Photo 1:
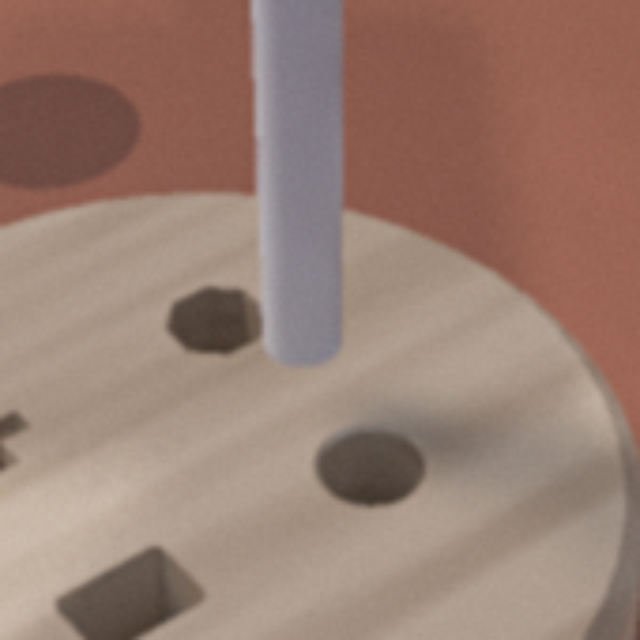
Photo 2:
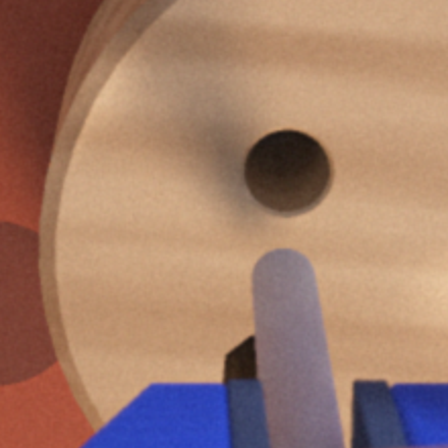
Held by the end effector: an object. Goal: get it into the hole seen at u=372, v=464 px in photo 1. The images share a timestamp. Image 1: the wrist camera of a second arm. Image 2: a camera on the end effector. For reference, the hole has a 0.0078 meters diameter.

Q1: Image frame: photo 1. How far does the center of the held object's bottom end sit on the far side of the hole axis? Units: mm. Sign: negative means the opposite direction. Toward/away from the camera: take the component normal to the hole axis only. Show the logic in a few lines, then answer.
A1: Photo 1: leading end at (302, 340), hole at (372, 464)
Photo 2: leading end at (283, 278), hole at (287, 172)
Let g be the gap along the axis, d the offset away from photo 1's camera, and s the offset to the right in photo 1
s ≈ -4.8 mm
In photo 1 it looks 9.0 mm out along the axis: 0.7 g + 0.72 d + 0.01 s = 9.0
In photo 2 it looks -2.3 mm across the axis (right is positive): -0.81 d - 0.59 s = -2.3
Solving: g = 6.4 mm, d = 6.3 mm
=> 6.3
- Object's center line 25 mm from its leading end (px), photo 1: (298, 55)
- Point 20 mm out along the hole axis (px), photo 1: (369, 254)
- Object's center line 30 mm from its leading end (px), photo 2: (299, 411)
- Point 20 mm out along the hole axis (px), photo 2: (302, 241)
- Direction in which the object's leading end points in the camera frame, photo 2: [0.02, -0.26, 0.96]
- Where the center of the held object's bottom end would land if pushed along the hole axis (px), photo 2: (279, 255)
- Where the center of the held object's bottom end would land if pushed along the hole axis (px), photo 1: (305, 405)

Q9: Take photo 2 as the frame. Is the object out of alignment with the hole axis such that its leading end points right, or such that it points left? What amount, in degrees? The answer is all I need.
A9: Right, 1°

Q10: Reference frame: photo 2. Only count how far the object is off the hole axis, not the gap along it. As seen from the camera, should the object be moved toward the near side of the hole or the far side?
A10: near

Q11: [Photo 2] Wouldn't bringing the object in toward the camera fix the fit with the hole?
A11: Yes
